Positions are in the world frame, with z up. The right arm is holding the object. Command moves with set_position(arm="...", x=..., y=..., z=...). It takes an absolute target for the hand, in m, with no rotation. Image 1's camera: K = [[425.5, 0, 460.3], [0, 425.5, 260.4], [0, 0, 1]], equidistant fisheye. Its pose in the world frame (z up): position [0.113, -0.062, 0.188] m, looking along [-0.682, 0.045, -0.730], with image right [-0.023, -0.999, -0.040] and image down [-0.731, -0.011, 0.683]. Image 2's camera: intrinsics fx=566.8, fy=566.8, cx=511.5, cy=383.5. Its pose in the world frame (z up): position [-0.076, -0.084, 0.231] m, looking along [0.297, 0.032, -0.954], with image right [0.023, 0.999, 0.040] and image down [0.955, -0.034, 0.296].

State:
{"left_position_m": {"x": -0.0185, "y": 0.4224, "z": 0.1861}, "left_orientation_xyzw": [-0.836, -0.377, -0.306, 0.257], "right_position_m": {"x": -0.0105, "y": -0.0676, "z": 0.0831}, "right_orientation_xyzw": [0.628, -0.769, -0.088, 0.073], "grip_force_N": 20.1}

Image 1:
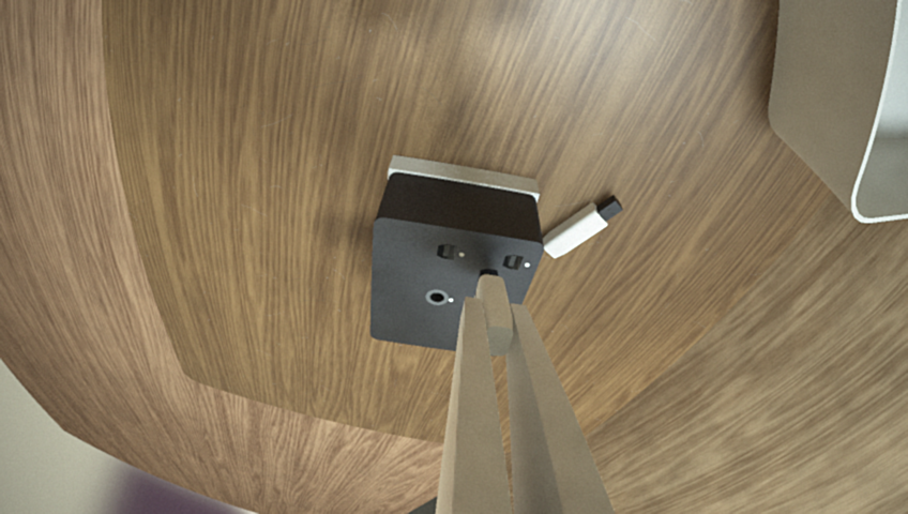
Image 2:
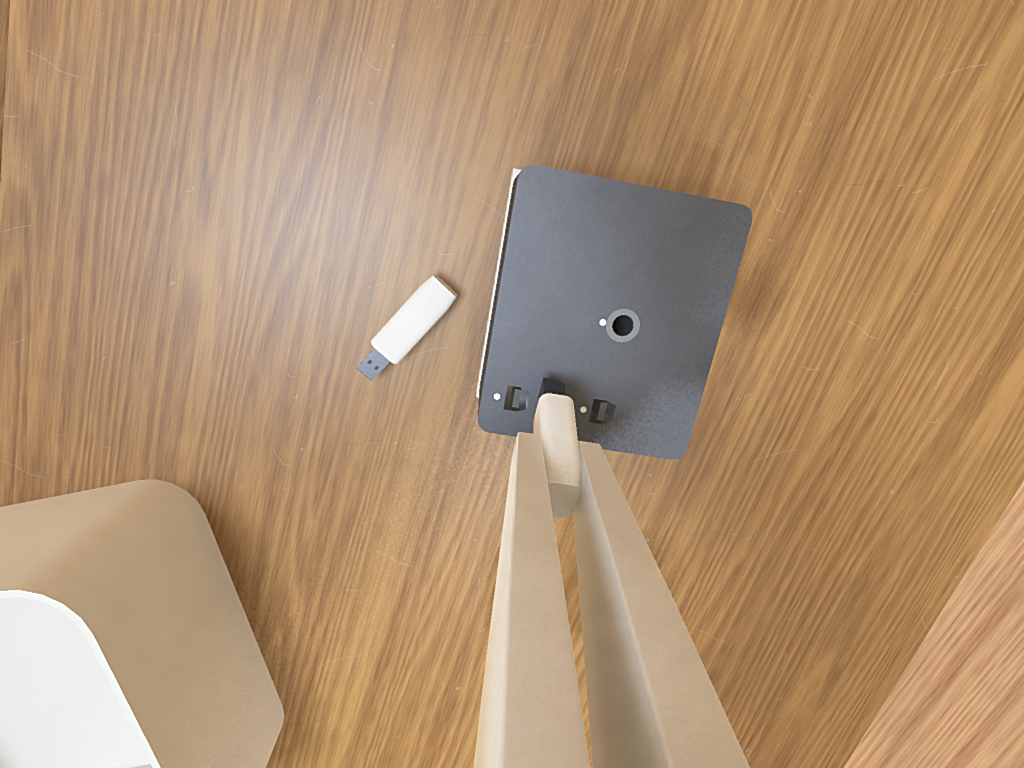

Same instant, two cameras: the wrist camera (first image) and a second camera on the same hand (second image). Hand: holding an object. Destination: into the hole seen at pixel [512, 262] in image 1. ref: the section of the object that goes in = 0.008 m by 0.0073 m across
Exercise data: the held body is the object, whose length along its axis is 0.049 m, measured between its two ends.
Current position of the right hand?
{"x": -0.0105, "y": -0.0676, "z": 0.0831}
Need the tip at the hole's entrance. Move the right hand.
set_position(arm="right", x=-0.0058, y=-0.0787, z=0.0787)
